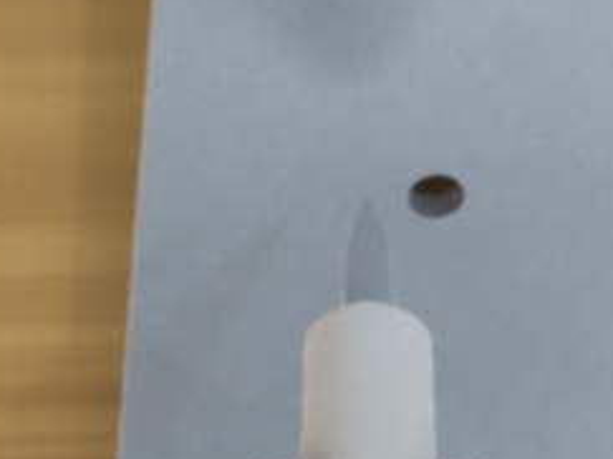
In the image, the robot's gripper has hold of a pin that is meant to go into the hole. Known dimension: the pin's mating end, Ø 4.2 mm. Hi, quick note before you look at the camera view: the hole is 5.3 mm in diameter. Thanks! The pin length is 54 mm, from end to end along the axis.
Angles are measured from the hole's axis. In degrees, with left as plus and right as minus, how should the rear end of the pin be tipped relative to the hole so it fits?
-4°
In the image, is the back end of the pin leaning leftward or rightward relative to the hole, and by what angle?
Leftward, 4°
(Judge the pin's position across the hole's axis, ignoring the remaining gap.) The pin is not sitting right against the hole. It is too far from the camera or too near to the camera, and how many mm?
Too near to the camera, by 8.5 mm.
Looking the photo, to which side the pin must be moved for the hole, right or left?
Right
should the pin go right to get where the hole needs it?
yes
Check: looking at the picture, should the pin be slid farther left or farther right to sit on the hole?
Farther right
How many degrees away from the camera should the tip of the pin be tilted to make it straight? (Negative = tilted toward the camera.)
4°
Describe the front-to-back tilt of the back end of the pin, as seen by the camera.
Leaning away from the camera
